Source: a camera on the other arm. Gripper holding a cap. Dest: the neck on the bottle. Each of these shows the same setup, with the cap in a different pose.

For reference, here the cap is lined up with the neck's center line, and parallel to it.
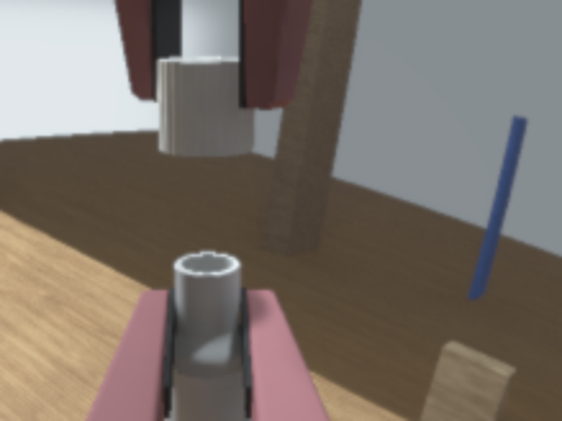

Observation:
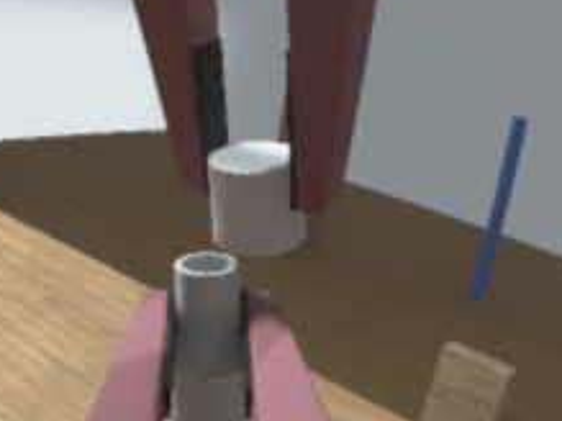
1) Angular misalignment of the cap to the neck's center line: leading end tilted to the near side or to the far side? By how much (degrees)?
Far side, 8°

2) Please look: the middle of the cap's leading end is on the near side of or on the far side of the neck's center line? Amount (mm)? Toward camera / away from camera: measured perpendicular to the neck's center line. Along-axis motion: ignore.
Far side, 3.0 mm
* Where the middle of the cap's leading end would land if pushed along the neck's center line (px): [258, 259]

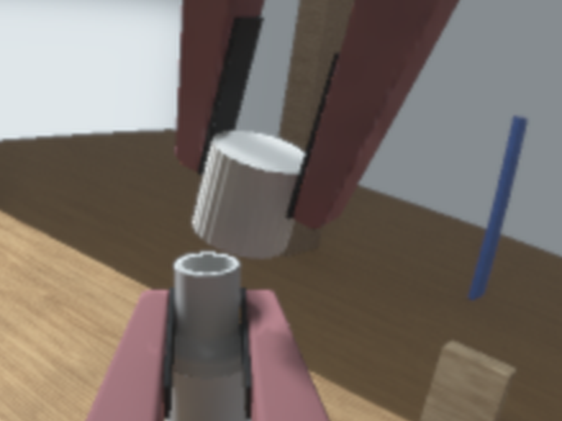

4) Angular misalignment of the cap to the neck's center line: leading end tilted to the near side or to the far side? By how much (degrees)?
Far side, 10°

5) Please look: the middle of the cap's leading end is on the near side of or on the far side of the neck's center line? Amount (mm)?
Near side, 7.3 mm
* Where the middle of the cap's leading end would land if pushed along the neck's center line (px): [239, 275]

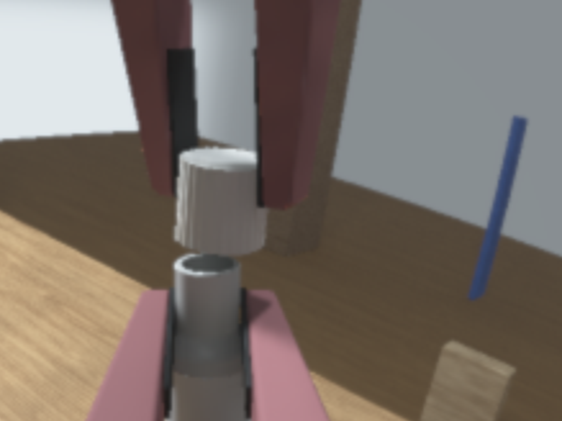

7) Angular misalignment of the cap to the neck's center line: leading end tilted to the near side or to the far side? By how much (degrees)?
Far side, 2°

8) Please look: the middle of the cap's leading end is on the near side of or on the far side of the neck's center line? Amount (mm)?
Far side, 4.7 mm
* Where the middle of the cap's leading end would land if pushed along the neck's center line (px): [220, 256]
